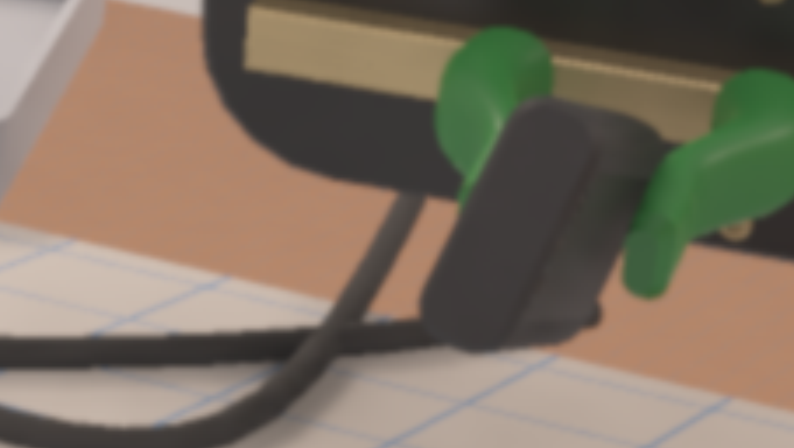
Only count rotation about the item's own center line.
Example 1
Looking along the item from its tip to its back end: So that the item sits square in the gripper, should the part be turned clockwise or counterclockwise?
Counterclockwise

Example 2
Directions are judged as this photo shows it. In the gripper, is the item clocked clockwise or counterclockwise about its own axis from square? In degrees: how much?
Clockwise, 15 degrees

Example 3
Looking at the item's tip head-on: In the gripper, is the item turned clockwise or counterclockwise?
Clockwise
